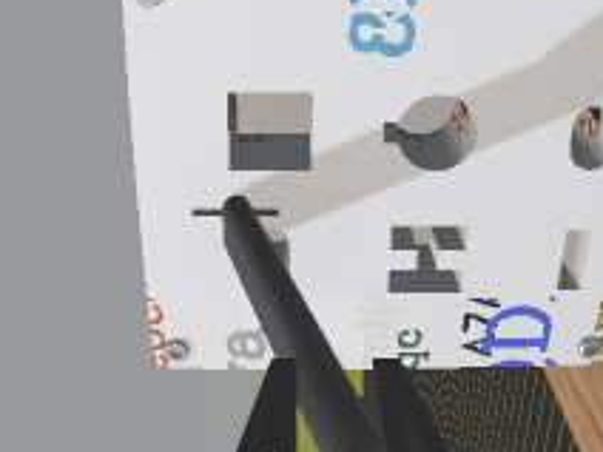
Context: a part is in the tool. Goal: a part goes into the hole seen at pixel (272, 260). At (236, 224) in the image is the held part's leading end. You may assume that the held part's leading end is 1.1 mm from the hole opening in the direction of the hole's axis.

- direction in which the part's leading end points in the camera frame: [-0.28, -0.48, 0.83]
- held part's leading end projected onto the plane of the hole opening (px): (237, 222)
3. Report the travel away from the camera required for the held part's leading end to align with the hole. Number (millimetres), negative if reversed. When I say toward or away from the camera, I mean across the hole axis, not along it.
8
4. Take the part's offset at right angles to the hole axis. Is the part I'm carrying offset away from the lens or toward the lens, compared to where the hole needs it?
It's offset toward the lens.
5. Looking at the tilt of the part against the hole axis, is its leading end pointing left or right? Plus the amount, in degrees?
left, 17 deg
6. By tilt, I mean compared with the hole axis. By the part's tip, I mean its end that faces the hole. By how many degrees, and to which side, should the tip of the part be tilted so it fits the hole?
17° to the right
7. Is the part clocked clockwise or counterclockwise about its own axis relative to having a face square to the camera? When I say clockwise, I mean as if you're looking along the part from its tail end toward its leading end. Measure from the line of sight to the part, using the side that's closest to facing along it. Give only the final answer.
clockwise
